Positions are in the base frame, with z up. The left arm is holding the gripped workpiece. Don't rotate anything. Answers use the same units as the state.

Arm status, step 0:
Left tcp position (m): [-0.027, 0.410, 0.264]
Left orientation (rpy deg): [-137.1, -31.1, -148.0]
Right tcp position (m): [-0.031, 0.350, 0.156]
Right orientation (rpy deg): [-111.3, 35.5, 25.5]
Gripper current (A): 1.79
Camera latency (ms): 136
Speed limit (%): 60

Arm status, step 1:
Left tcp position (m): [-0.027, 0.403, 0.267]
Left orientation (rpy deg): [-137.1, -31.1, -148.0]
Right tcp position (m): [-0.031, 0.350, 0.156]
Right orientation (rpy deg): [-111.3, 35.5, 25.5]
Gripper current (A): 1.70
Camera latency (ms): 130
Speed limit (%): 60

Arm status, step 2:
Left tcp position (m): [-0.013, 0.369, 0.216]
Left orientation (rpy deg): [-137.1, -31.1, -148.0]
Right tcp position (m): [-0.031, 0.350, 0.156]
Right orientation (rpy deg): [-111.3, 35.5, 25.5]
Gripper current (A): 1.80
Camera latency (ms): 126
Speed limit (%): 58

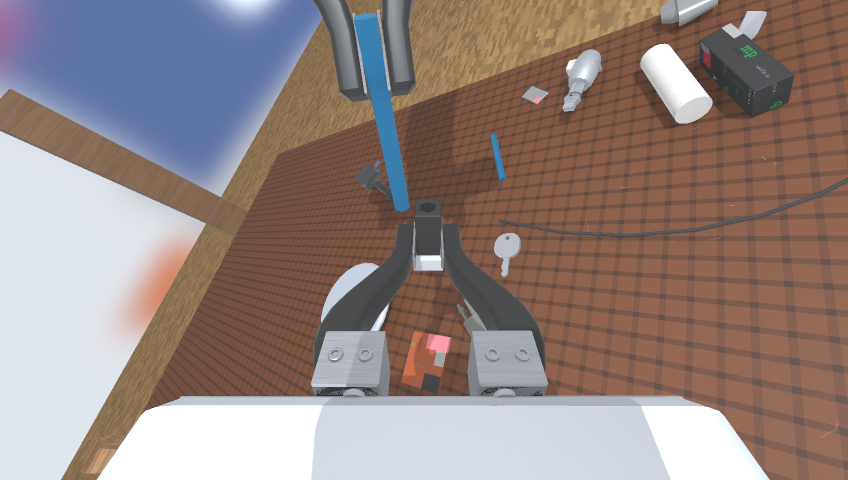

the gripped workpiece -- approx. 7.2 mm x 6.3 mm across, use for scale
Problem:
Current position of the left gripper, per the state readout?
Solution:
[-0.013, 0.369, 0.216]

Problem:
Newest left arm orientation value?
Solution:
[-137.1, -31.1, -148.0]
